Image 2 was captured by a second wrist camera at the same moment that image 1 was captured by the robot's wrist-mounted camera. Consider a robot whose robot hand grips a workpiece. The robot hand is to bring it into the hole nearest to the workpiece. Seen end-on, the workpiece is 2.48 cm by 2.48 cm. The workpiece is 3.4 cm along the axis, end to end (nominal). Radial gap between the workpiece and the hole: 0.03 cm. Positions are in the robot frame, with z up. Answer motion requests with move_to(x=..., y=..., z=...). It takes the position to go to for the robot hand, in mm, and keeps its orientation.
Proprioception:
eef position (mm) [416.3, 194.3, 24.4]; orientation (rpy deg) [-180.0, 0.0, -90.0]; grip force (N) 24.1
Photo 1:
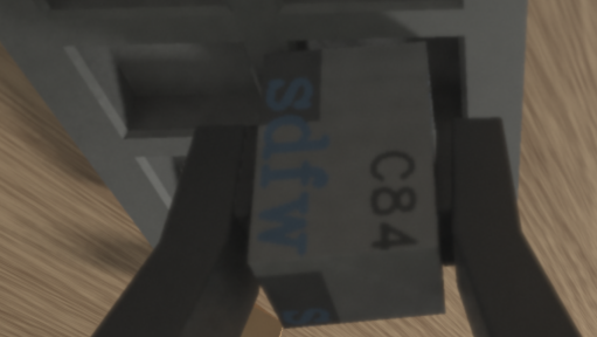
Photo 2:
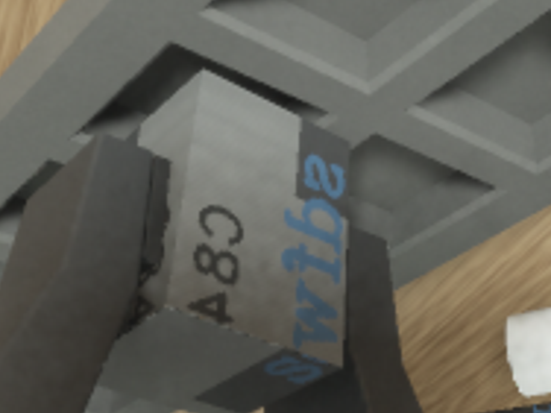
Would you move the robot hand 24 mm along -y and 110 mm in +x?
move_to(x=526.3, y=170.3, z=24.4)

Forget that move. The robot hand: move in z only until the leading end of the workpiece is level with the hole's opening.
move_to(x=416.3, y=194.3, z=23.5)
